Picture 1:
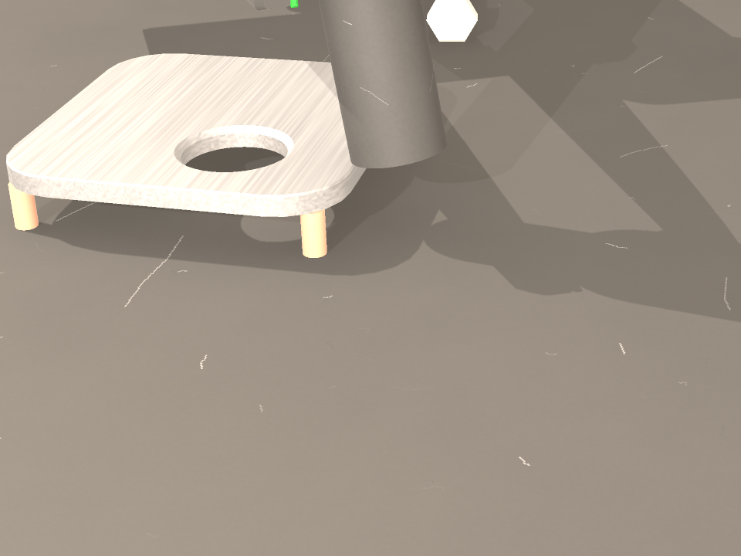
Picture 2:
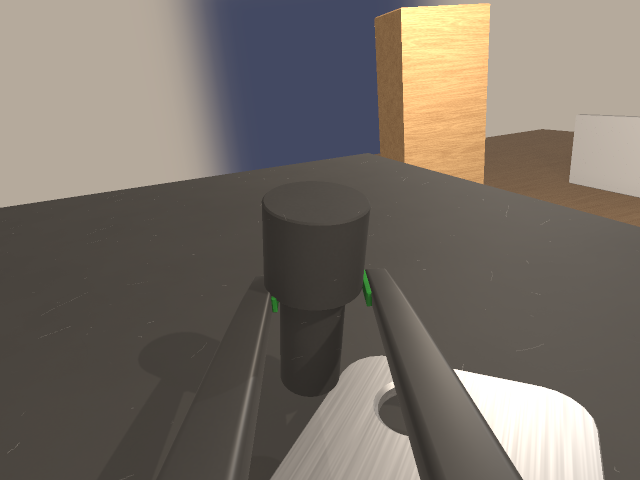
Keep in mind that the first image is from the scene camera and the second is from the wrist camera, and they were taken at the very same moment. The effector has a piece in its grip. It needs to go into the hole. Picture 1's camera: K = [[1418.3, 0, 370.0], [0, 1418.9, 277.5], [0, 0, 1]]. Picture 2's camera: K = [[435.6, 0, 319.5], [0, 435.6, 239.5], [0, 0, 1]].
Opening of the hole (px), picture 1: [234, 147]
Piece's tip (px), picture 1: [398, 151]
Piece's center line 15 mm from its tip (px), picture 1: [385, 81]
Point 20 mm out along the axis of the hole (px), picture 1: [226, 58]
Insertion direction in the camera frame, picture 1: [0.03, 0.88, 0.47]
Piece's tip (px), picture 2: [310, 373]
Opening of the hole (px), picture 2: [415, 405]
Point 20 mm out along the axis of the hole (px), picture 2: [414, 349]
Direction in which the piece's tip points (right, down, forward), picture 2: [-0.04, 0.88, 0.47]
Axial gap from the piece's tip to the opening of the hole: 2 mm
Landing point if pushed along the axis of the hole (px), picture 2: [310, 378]
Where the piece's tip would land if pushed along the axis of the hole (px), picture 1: [399, 161]
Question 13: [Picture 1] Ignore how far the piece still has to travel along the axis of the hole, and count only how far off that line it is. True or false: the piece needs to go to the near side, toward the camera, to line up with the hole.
False
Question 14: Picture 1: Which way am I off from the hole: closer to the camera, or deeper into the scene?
Closer to the camera.
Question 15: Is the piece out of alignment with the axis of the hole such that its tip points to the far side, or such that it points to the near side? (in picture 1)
Near side
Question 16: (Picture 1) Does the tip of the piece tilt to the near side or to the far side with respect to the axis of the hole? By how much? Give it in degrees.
7° to the near side
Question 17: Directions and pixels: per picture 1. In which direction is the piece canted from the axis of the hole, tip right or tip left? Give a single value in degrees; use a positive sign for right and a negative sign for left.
8
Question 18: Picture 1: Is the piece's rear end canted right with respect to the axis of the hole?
No
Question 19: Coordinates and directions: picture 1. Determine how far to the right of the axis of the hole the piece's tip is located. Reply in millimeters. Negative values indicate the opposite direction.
34
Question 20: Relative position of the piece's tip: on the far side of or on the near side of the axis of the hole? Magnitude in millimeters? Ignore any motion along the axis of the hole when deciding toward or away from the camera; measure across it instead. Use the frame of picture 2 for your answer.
15 mm to the far side
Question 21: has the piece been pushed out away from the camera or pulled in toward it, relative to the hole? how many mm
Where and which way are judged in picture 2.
pushed out away from the camera, 15 mm
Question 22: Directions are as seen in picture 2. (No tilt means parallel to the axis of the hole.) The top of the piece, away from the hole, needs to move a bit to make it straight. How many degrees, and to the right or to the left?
8° to the left
